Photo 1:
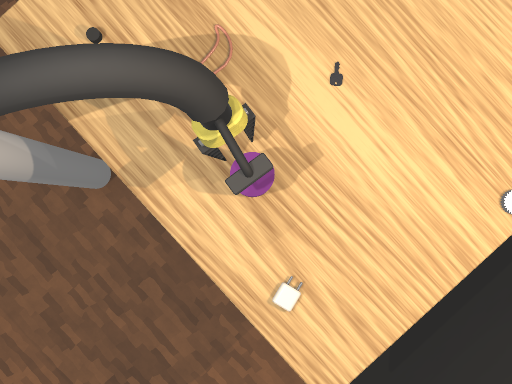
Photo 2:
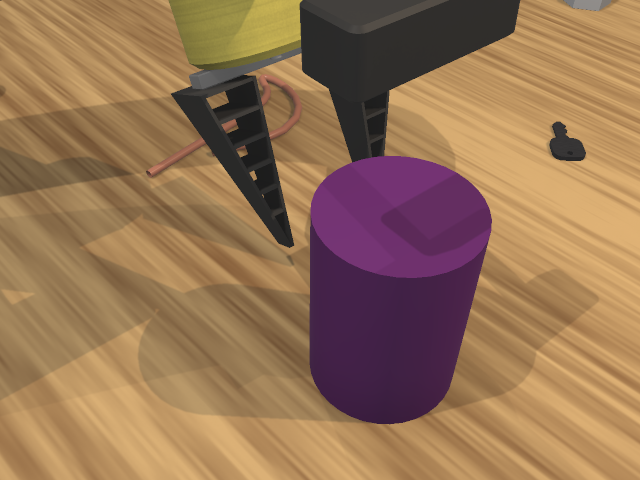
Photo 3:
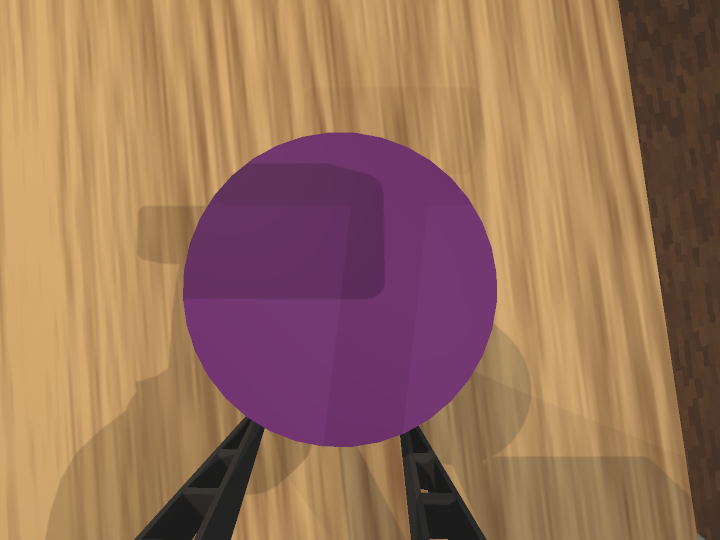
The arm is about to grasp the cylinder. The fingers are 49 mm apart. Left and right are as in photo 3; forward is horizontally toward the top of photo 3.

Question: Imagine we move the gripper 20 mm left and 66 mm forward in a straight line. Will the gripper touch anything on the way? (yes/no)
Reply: yes
